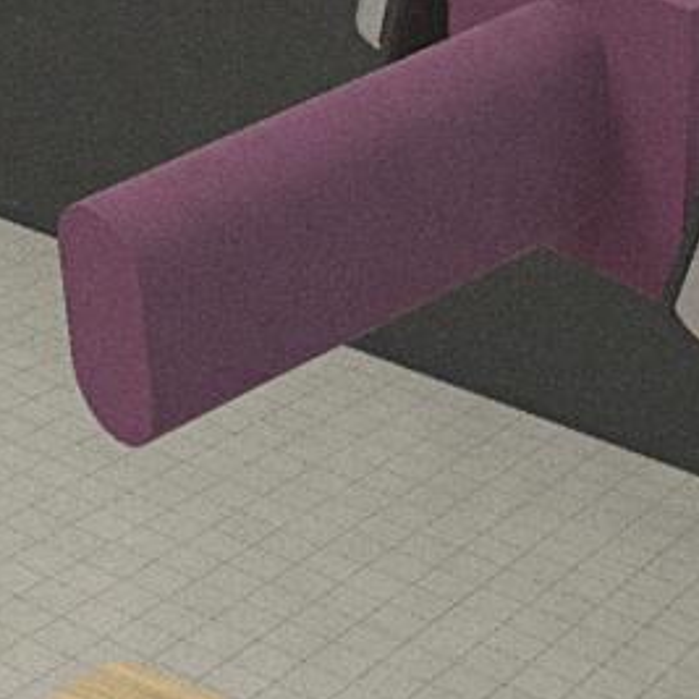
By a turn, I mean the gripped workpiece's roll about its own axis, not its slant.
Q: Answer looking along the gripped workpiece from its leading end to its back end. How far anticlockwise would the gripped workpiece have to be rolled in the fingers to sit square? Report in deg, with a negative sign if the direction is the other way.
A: -18
